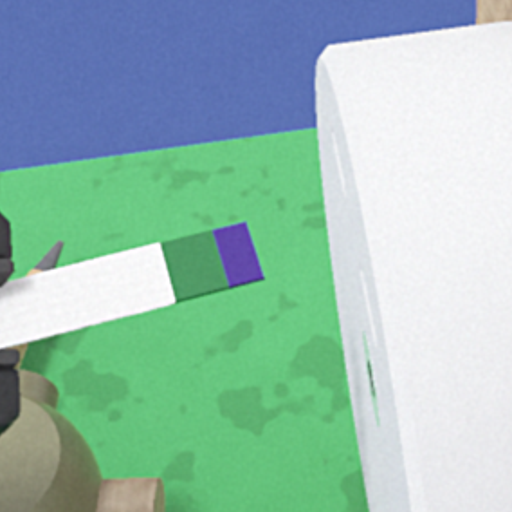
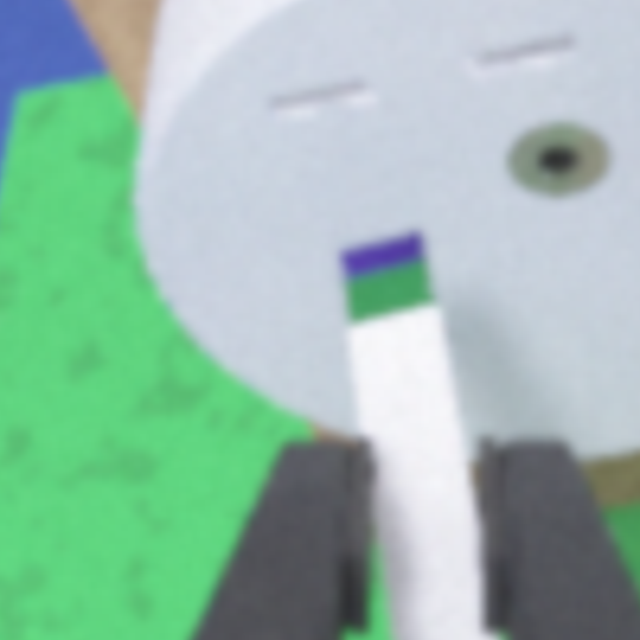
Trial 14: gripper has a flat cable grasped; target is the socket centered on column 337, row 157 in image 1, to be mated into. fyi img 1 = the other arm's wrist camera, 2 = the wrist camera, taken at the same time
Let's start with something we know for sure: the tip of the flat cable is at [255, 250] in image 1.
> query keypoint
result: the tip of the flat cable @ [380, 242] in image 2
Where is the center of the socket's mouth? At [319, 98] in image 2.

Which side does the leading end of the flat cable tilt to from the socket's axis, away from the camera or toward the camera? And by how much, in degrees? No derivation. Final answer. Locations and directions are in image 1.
6.5° away
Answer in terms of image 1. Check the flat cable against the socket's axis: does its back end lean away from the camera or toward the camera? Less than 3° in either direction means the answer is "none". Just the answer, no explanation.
toward
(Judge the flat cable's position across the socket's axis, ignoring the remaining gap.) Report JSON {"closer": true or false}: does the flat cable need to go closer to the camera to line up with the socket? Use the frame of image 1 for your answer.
{"closer": true}
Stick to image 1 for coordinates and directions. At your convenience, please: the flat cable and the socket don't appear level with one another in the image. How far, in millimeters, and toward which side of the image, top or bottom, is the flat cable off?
Toward the bottom, 9 mm
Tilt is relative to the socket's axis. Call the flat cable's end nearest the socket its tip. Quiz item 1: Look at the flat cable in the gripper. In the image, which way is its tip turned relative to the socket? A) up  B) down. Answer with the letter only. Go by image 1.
A
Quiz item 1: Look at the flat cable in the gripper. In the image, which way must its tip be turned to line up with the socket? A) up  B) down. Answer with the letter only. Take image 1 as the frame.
B
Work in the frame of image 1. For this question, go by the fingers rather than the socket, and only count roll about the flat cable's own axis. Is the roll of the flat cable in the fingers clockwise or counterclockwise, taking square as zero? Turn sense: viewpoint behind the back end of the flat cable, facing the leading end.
counterclockwise
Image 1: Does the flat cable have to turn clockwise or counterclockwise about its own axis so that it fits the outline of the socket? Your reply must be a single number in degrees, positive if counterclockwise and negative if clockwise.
+2.9
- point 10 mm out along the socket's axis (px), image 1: [246, 171]
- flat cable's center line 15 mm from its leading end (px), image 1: [121, 284]
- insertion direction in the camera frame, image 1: [0.98, -0.14, 0.15]
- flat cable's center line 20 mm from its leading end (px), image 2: [406, 402]
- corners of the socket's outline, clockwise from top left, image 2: [269, 101], [364, 81], [370, 95], [276, 115]
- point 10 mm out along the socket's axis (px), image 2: [315, 175]
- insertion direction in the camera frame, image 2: [0.00, -0.78, 0.62]
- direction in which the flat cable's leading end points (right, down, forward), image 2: [-0.13, -0.73, 0.67]
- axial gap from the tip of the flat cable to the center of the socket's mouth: 10 mm
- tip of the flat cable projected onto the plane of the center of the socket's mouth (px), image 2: [382, 163]
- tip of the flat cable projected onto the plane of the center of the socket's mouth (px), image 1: [346, 235]
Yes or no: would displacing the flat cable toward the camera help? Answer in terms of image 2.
Yes
